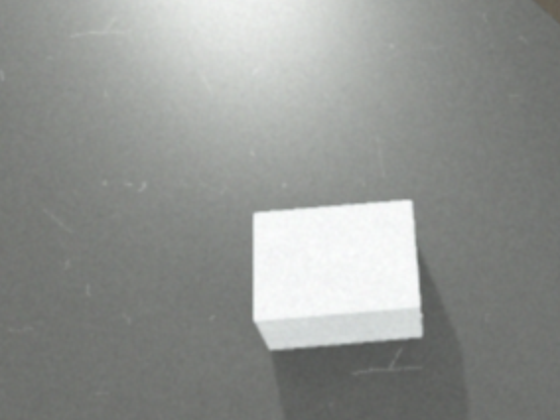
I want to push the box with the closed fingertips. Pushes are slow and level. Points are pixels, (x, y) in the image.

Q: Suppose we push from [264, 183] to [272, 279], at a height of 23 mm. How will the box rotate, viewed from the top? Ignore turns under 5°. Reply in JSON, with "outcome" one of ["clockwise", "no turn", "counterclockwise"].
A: {"outcome": "counterclockwise"}
